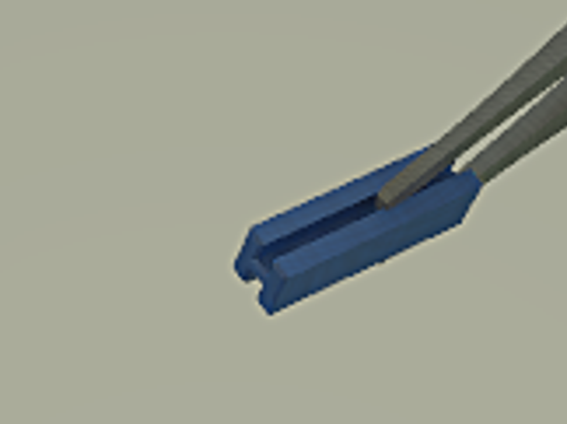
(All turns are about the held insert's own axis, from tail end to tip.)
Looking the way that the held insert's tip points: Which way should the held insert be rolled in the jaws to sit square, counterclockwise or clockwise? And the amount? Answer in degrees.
Clockwise, 7 deg
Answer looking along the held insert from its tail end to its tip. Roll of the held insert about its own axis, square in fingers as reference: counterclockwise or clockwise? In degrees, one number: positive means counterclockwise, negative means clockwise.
7
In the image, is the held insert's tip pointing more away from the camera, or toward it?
Toward
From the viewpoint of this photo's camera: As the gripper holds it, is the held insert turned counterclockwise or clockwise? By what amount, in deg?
Clockwise, 7 deg
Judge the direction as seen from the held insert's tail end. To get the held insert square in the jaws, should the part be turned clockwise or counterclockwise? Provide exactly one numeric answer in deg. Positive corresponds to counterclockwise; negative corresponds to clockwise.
-7
